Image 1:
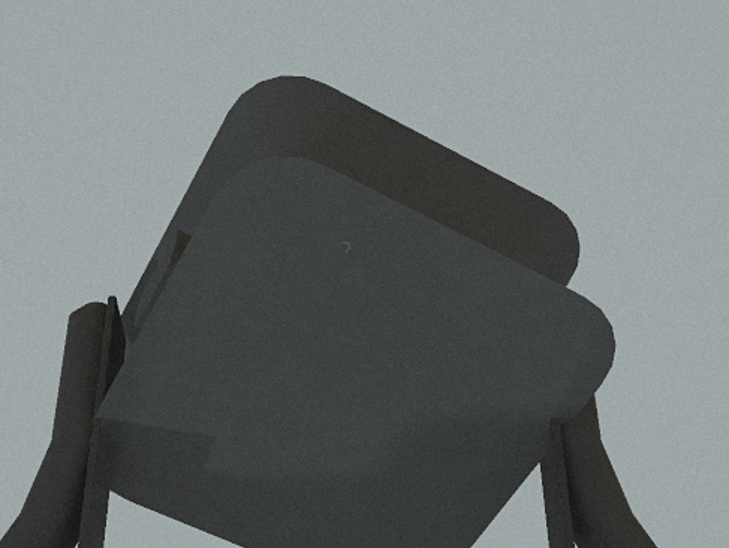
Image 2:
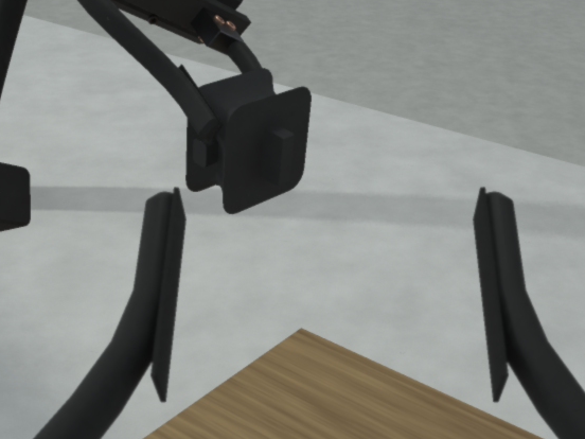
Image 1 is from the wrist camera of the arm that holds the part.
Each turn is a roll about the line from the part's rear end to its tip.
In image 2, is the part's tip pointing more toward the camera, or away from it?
toward
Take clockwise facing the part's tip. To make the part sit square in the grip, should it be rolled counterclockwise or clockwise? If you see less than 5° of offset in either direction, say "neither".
clockwise
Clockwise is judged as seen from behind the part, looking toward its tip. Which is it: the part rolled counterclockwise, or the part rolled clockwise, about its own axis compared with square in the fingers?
clockwise
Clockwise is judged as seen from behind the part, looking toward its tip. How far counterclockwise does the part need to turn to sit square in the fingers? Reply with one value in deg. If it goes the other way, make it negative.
29
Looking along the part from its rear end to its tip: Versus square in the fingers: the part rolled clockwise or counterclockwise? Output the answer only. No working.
clockwise
